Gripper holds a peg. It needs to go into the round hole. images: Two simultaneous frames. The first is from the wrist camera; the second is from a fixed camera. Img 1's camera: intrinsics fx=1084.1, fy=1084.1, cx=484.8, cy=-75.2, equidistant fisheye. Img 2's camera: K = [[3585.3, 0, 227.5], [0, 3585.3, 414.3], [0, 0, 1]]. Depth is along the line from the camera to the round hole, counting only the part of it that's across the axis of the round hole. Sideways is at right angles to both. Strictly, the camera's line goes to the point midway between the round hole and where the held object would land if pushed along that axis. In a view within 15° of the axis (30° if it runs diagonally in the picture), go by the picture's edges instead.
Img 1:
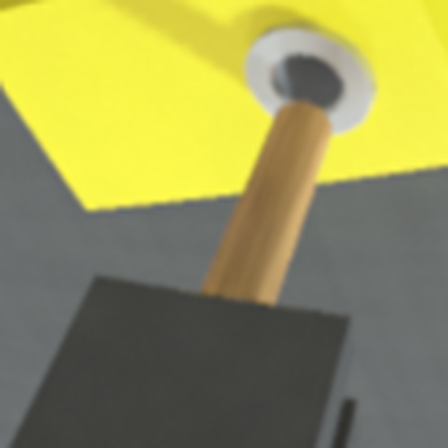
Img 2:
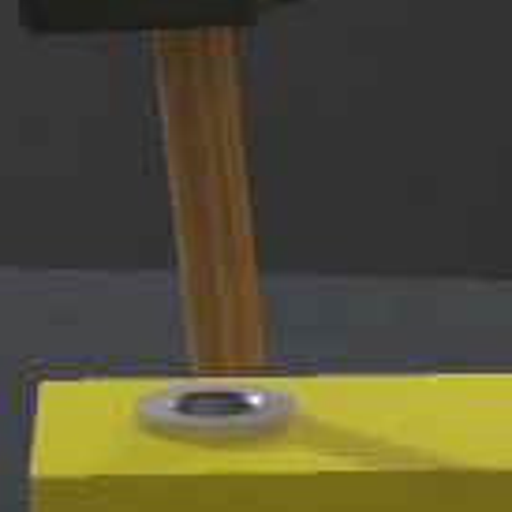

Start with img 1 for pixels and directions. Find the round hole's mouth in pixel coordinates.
[307, 84]
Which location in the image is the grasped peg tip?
[304, 123]
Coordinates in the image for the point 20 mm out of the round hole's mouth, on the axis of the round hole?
[239, 218]
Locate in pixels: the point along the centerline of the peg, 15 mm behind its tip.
[266, 220]
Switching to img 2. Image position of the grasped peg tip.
[228, 368]
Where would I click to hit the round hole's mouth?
[215, 403]
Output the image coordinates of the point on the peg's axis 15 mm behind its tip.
[210, 199]
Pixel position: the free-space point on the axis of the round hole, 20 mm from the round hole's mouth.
[212, 173]
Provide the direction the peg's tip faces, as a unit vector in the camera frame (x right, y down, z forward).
[0.10, 0.96, 0.27]
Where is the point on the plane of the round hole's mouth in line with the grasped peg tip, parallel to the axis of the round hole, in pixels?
[228, 393]
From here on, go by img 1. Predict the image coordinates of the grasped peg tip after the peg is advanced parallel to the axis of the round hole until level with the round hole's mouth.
[310, 109]
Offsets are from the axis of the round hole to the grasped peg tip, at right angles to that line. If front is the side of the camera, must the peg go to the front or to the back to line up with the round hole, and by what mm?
To the front, 3.1 mm.
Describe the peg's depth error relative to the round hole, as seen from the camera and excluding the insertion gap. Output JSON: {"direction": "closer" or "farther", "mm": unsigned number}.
{"direction": "farther", "mm": 3.1}
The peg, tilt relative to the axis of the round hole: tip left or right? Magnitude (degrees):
3° left
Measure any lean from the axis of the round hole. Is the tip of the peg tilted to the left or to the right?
The tip is tilted to the left.
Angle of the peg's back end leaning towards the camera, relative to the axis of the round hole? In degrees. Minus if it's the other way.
4
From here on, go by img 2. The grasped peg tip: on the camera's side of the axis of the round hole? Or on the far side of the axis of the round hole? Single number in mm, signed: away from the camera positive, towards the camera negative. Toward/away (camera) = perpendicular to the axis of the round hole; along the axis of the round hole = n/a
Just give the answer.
3.2
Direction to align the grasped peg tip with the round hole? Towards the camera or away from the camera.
Towards
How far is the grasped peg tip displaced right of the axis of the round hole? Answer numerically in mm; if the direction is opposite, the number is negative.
1.2
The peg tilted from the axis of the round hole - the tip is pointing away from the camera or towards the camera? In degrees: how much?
1° away
